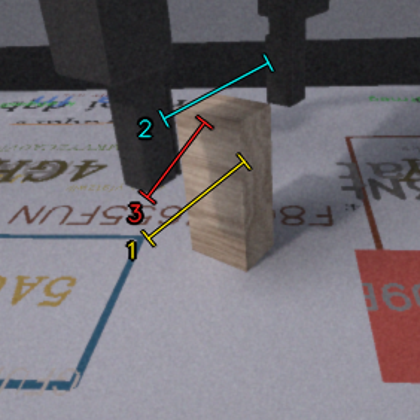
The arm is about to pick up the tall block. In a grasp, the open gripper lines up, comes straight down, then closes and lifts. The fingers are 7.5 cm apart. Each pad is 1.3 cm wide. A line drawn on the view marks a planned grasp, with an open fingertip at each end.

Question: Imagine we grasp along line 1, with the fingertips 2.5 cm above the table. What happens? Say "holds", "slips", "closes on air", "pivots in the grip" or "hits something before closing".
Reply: holds
